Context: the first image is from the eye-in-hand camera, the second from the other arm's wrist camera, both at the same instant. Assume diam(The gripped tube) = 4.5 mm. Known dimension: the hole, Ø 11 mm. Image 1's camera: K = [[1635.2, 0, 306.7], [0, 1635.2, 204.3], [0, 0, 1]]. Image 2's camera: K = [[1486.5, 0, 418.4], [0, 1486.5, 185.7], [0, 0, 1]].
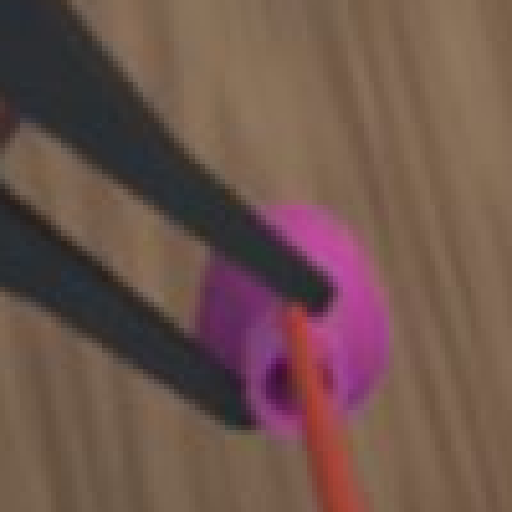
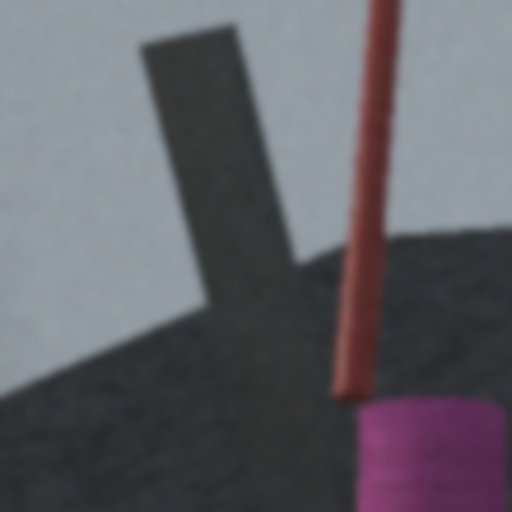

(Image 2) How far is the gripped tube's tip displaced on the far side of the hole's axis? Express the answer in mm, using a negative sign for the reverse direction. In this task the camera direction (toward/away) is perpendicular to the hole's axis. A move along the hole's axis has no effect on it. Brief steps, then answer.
Image 2: leading end at (352, 398), hole at (432, 411)
Image 1: leading end at (291, 317), hole at (298, 385)
Let g be the gap along the axis, d the offset away from image 2's camera, and s the offset to the right in image 2
s ≈ -9.2 mm
In image 2 it looks 1.5 mm out along the axis: 0.98 g - 0.18 d = 1.5
In image 1 it looks 0.4 mm across the axis (right is positive): 0.8 d - 0.59 s = 0.4
Solving: g = 0.4 mm, d = -6.3 mm
Final answer: -6.3
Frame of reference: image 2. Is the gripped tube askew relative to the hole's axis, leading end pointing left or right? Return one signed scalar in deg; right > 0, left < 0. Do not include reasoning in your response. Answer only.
-4
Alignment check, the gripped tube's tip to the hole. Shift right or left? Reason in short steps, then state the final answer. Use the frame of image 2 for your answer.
Leading end at (352, 398), hole at (432, 411)
Gap along the axis ≈ 0.3 mm
Pushed straight in, it lands at (352, 401)
Its miss has a component of 79.7 px left
Scale that way ≈ 8.67 px/mm
Offset = 79.7 / 8.67 = 9.2 mm
Final answer: right
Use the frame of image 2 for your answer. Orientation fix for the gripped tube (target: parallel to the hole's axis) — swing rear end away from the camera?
no
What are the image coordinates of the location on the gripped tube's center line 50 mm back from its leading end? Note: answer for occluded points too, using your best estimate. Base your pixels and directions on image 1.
(317, 425)
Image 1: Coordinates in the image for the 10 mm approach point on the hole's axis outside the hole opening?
(300, 399)
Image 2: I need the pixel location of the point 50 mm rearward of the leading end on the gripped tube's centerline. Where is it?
(384, 15)
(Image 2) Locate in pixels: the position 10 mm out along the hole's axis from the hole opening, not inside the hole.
(432, 328)
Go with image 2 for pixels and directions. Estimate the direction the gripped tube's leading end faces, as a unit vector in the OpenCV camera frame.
[-0.06, 0.91, -0.40]
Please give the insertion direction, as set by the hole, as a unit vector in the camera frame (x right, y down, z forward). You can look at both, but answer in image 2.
[0.00, 0.95, -0.32]
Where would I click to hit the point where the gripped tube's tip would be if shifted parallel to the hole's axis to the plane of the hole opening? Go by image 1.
(291, 317)
